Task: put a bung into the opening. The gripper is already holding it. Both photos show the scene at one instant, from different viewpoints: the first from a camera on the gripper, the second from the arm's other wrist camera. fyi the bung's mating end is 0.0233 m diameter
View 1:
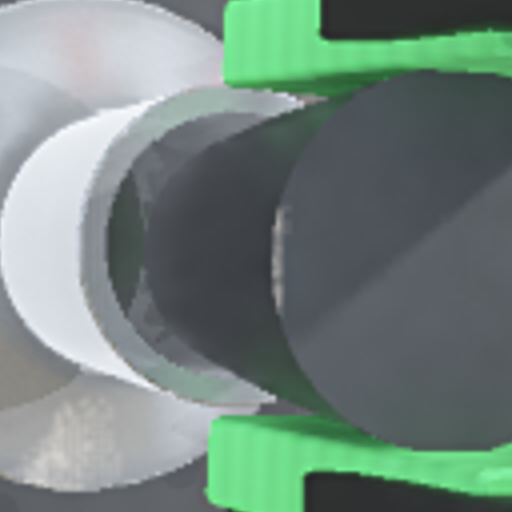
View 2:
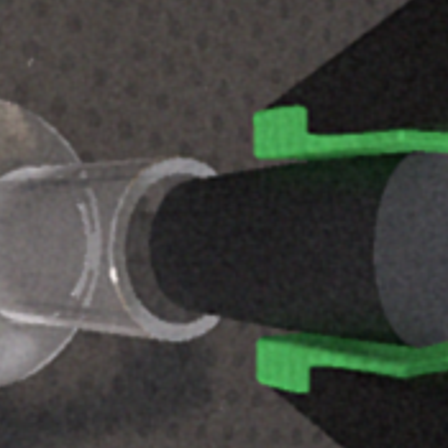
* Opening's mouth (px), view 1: [234, 245]
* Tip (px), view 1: [256, 252]
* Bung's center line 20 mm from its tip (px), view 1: [339, 256]
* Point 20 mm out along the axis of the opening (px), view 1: [312, 247]
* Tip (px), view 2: [199, 245]
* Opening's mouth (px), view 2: [183, 248]
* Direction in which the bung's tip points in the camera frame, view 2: [-0.70, 0.00, 0.72]
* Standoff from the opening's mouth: 4.2 mm
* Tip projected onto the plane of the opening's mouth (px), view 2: [180, 244]
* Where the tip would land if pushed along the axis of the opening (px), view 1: [241, 252]
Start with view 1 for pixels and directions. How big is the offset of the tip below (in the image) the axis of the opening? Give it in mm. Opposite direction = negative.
0.6
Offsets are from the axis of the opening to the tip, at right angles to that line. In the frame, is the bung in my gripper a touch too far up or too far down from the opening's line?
down
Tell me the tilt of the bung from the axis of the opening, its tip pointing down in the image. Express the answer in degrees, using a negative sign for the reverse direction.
0
